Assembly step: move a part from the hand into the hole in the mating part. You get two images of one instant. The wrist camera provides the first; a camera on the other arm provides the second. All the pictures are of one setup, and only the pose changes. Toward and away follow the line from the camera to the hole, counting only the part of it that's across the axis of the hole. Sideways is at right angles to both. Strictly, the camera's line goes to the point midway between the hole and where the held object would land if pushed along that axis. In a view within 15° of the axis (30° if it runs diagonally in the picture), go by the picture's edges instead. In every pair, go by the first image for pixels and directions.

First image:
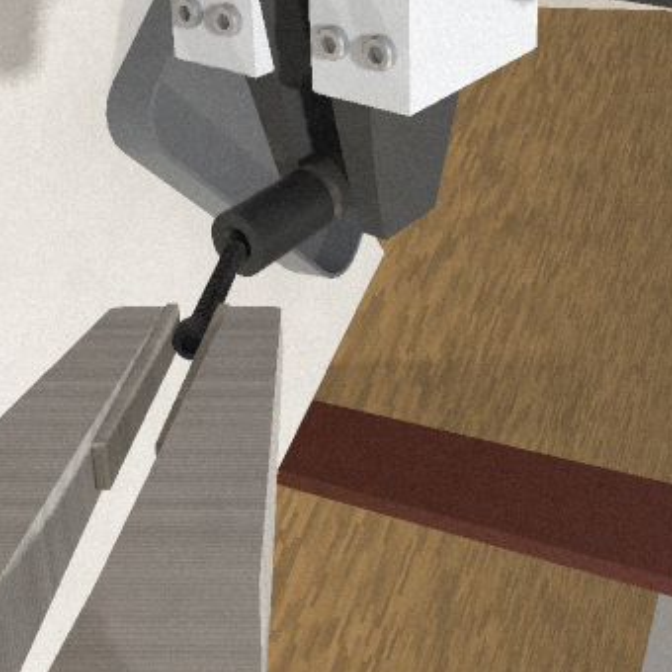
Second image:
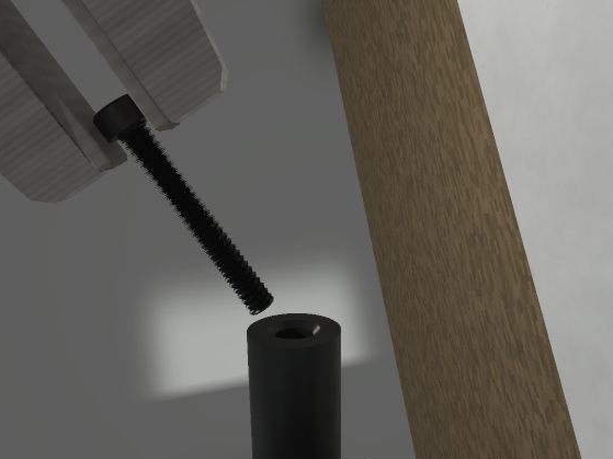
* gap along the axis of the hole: 3.2 mm

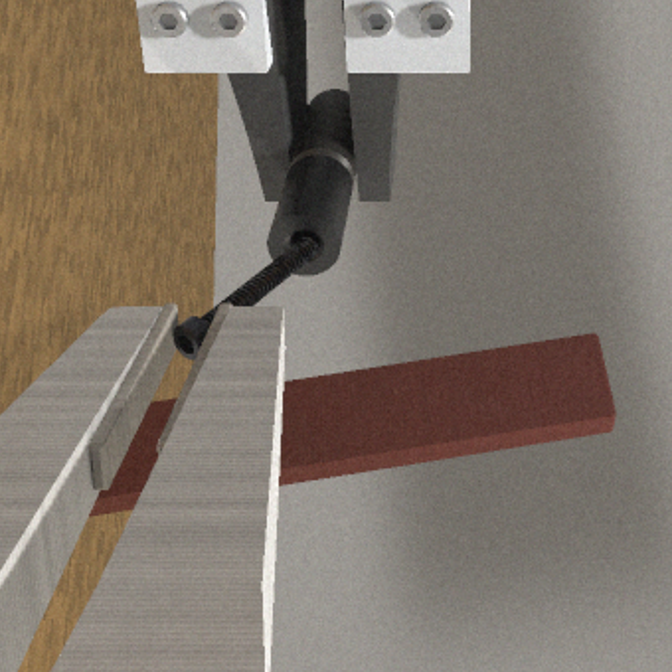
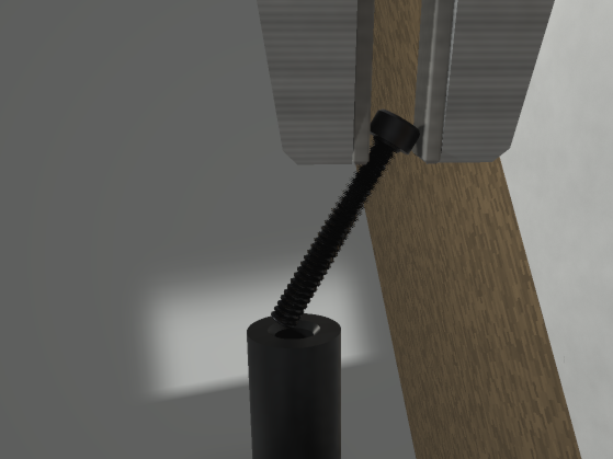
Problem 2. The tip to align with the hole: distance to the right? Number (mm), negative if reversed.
-0.9
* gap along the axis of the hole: 1.3 mm

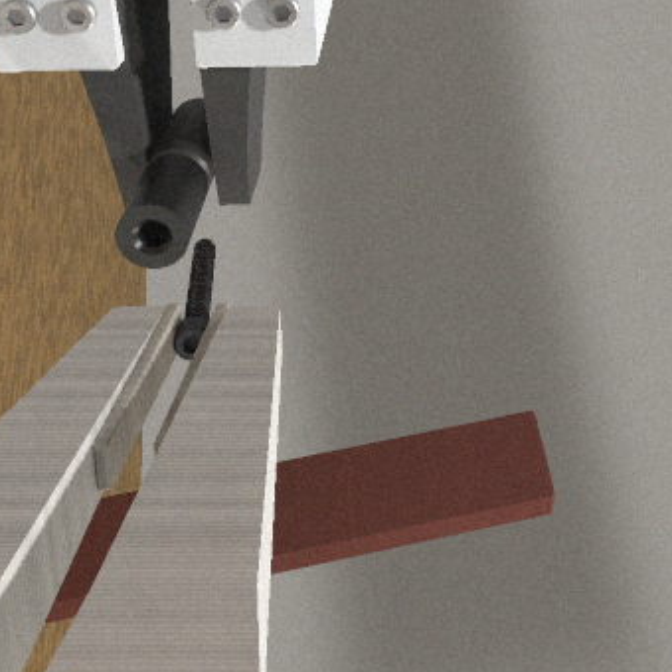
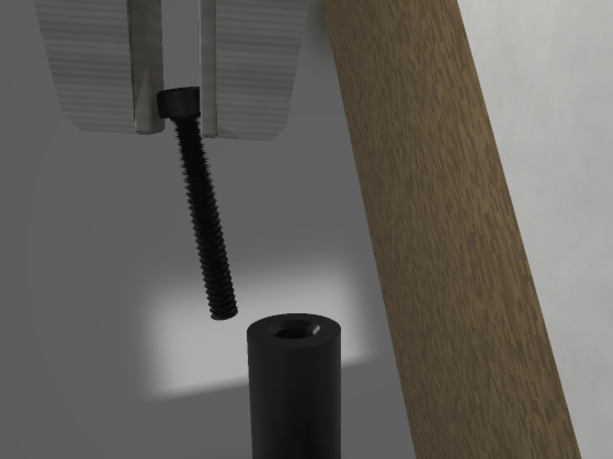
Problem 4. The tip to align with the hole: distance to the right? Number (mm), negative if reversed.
-7.1
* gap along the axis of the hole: 1.4 mm

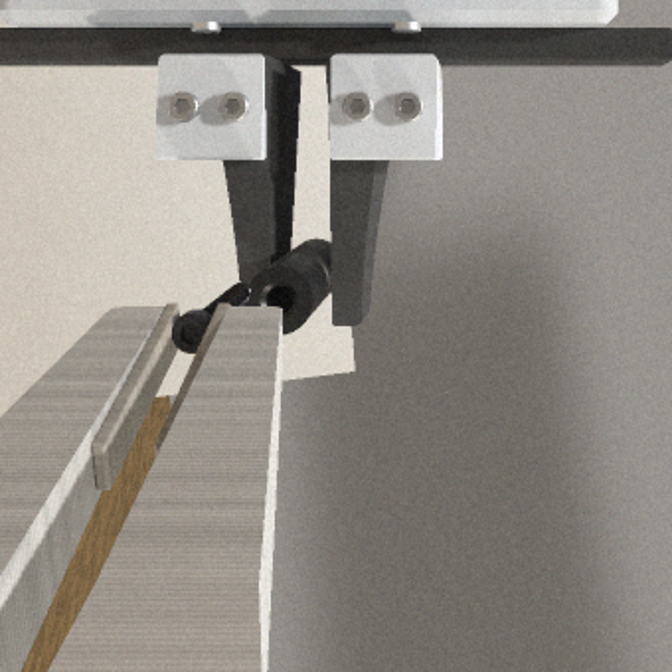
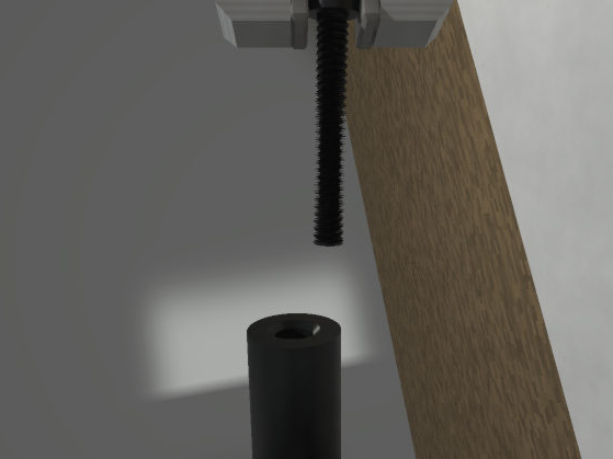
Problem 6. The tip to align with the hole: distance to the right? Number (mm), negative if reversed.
3.5
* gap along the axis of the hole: 9.6 mm

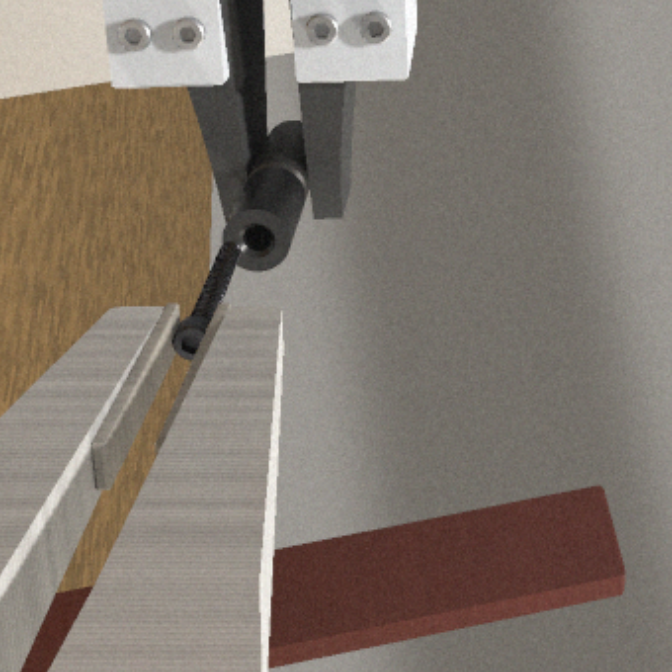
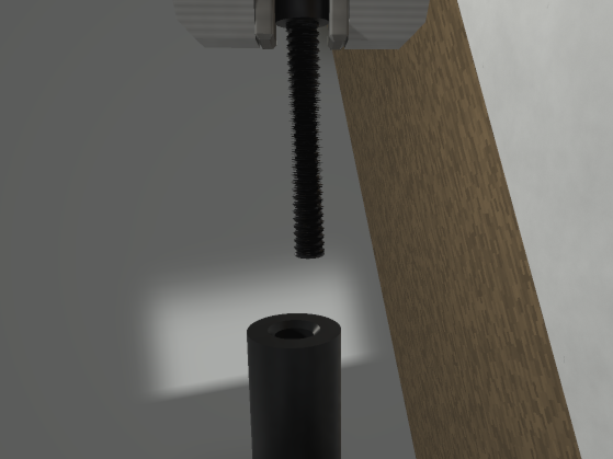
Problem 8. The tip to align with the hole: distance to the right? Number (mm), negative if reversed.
2.8
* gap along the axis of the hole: 8.6 mm
